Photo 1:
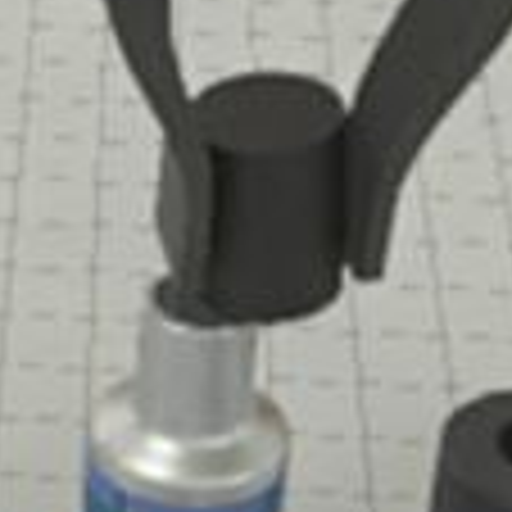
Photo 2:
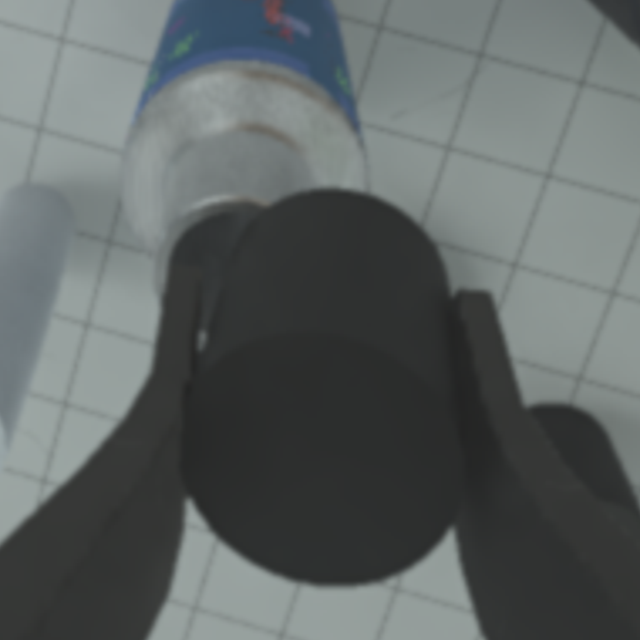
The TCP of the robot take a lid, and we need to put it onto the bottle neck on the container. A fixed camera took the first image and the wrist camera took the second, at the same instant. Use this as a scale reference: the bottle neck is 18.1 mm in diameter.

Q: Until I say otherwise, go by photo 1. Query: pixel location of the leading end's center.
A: (268, 282)
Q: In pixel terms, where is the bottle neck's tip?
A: (200, 297)
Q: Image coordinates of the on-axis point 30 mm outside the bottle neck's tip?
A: (216, 122)
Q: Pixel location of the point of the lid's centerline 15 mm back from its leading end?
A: (267, 197)
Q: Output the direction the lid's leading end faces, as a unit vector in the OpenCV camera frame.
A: [0.11, 0.80, 0.59]
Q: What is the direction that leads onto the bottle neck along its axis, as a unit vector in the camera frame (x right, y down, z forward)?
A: [0.01, 0.81, 0.59]
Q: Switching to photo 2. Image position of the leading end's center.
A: (336, 289)
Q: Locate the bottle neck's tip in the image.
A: (236, 277)
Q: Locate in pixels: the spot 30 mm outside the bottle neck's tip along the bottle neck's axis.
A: (225, 448)
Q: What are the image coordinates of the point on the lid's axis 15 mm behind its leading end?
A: (328, 365)
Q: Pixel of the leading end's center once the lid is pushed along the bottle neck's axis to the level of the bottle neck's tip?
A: (336, 282)
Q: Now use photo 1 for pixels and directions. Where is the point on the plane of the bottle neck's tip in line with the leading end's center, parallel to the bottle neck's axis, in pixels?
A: (267, 291)
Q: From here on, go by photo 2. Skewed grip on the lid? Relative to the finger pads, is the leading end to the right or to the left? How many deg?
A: Right, 6°
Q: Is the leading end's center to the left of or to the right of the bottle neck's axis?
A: Right
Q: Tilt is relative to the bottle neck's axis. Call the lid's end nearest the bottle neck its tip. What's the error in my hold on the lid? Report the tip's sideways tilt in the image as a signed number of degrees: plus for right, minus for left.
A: 6°
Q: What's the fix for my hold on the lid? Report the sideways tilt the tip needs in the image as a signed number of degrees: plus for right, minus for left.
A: -6°
